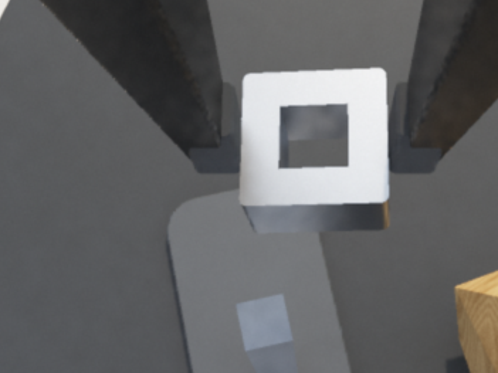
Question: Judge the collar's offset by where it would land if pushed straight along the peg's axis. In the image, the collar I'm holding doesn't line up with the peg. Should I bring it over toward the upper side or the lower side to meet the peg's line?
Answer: lower
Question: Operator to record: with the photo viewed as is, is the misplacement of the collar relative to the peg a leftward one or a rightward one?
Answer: Rightward
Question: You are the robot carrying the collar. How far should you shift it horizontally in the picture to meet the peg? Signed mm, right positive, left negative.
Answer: -10.1 mm
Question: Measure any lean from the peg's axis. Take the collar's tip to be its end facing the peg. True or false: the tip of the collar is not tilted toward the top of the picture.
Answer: True
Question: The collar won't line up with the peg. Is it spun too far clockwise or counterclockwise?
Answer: It's spun 13° too far clockwise.
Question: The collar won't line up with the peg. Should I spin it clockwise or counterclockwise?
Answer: Spin it 13° counterclockwise.
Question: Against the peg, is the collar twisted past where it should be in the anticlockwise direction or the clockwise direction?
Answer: clockwise
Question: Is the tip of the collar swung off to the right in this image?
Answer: Yes.
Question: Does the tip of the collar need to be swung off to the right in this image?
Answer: No.
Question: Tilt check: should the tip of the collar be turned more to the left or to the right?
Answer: left
